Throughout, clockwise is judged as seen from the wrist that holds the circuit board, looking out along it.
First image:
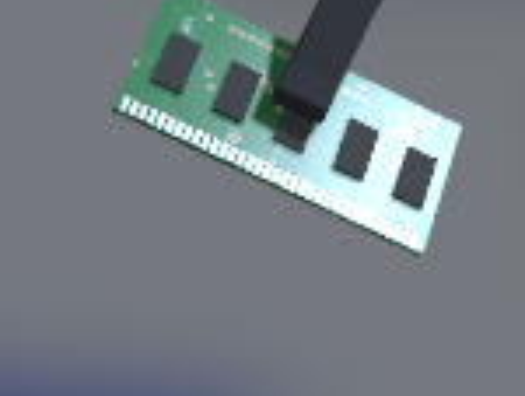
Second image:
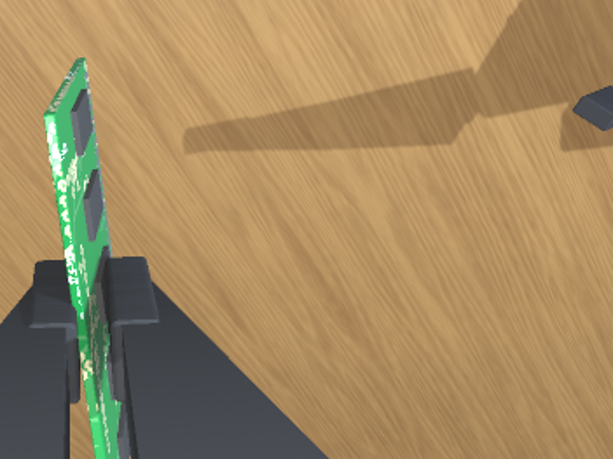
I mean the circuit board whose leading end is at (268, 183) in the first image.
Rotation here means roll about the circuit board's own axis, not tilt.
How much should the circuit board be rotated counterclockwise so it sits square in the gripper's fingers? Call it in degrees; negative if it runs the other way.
-5.0
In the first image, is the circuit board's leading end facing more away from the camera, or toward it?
toward
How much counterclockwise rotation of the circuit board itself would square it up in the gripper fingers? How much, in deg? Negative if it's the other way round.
-5.0
